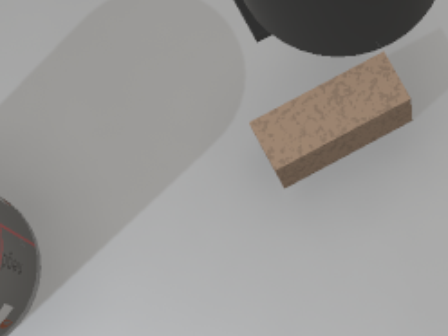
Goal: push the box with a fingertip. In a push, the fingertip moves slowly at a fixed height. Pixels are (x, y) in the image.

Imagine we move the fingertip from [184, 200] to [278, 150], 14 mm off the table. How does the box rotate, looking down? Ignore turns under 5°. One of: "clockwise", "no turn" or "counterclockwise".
no turn
